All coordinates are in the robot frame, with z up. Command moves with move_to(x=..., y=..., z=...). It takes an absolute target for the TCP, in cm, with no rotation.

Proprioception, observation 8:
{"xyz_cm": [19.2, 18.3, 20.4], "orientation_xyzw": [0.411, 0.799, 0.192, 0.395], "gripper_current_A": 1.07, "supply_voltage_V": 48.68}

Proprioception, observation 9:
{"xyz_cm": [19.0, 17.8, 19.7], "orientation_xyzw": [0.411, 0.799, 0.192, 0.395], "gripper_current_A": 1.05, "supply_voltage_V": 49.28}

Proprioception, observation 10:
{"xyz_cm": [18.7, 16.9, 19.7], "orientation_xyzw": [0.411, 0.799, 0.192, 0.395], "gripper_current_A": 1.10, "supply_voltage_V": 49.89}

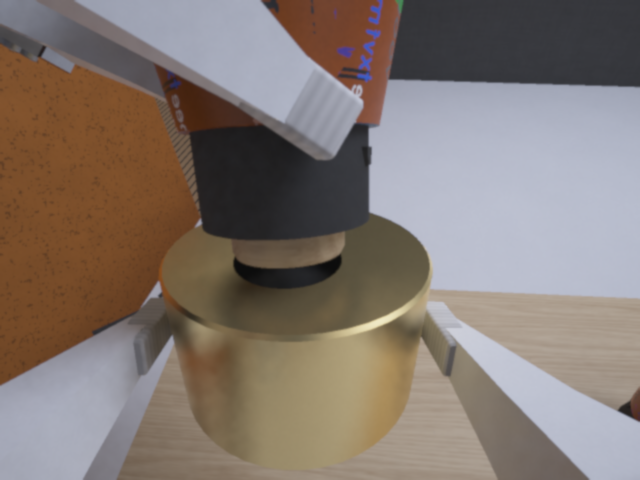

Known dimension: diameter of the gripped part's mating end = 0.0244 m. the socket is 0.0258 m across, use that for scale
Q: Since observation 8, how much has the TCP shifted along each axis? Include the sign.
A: [-0.5, -1.4, -0.7]

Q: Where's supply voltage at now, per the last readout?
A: 49.89 V
